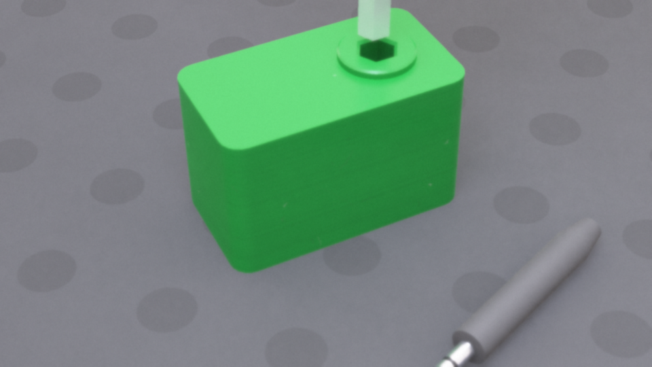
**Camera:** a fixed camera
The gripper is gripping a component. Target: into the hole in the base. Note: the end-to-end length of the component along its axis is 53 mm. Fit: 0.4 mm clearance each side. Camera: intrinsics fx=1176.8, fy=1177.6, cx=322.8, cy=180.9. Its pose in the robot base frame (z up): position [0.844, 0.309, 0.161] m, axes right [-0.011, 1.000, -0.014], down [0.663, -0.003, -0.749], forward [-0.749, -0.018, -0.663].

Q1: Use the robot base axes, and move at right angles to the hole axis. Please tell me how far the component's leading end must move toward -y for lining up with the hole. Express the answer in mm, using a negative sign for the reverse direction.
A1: -0.7

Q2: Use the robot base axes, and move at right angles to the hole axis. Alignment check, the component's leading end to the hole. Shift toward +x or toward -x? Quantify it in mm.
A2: +x, 1.4 mm

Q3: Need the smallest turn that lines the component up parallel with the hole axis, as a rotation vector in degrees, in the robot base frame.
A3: [1, -2, 0]

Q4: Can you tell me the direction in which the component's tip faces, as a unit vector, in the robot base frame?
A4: [-0.04, -0.01, -1.00]

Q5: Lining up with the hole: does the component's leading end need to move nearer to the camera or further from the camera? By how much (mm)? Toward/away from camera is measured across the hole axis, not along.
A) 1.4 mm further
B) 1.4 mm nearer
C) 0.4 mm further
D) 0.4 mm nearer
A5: B

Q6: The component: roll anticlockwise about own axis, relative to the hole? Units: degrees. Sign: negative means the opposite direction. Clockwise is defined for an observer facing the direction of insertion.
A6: 0.0

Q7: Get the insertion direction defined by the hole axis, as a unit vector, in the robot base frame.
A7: [0.00, 0.00, -1.00]
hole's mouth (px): (376, 48)
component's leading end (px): (373, 31)
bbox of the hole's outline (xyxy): [359, 37, 394, 59]
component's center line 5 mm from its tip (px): (374, 10)
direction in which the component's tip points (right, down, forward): [0.00, 0.72, 0.69]
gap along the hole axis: 3.1 mm
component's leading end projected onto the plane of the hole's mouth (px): (373, 44)
